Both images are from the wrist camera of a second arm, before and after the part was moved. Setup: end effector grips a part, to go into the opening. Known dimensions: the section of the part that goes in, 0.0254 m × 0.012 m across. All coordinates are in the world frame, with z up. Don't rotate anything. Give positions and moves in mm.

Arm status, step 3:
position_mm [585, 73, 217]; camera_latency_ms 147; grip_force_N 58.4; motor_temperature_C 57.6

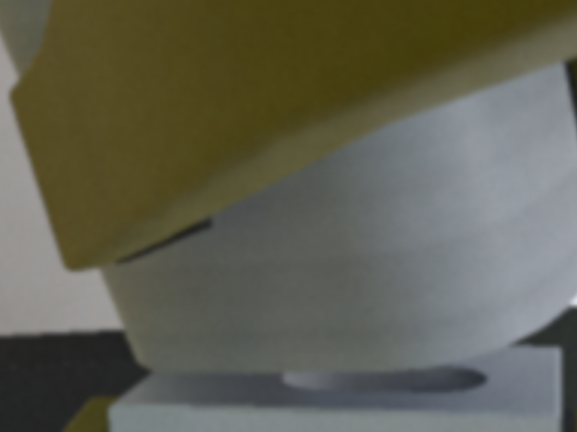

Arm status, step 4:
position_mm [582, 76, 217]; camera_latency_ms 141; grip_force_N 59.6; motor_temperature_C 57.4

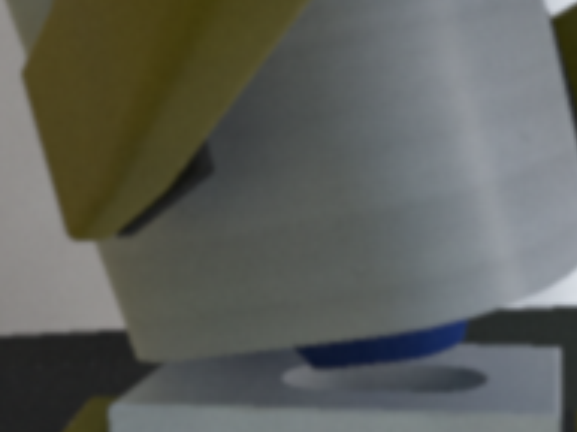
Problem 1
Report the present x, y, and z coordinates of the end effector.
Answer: [582, 76, 217]
